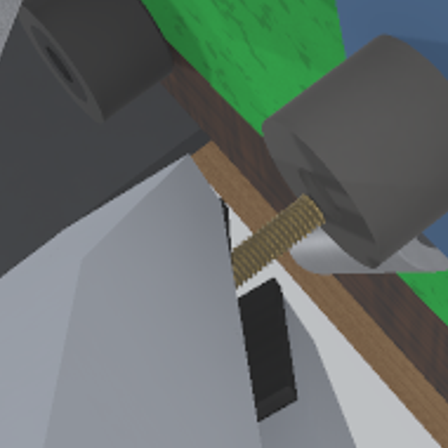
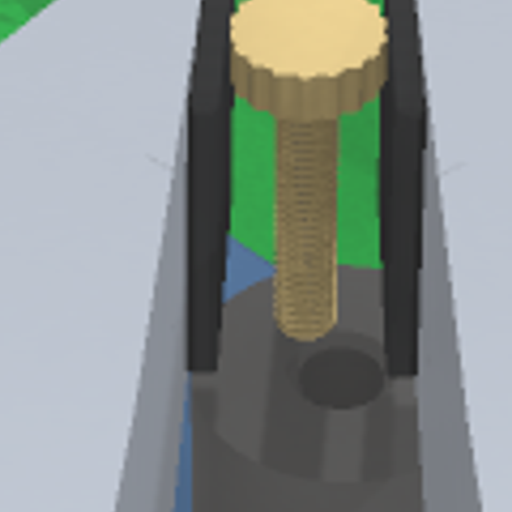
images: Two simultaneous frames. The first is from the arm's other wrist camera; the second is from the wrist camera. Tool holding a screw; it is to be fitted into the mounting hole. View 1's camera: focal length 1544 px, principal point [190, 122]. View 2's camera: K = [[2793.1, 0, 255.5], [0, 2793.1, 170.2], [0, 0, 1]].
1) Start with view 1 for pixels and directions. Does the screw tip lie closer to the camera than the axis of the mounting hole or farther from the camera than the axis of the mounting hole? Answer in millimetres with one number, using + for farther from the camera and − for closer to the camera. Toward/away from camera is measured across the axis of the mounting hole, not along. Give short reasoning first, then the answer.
View 1: tip at [314, 208], mounting hole at [319, 194]
View 2: tip at [305, 320], mounting hole at [341, 369]
Let g be the gap along the axis, d the offset away from view 1's camera, and s the offset downward in view 1
s ≈ 0.6 mm
In view 1 it looks 1.0 mm out along the axis: 0.97 g + 0.23 d = 1.0
In view 2 it looks 2.3 mm out along the axis: 0.7 g + 0.67 d - 0.25 s = 2.3
Solving: g = 0.2 mm, d = 3.4 mm
So: +3.4
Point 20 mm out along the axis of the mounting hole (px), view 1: [115, 350]
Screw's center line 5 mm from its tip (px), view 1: [265, 245]
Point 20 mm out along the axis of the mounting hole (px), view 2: [352, 40]
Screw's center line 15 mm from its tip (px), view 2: [307, 72]
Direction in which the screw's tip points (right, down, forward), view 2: [0.01, 0.78, 0.63]
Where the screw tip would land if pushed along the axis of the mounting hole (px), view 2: [305, 323]
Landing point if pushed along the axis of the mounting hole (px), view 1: [316, 206]

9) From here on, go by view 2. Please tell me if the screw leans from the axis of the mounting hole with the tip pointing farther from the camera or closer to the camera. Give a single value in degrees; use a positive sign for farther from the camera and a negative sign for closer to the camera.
-2

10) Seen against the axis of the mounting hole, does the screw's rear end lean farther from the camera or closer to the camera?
Farther
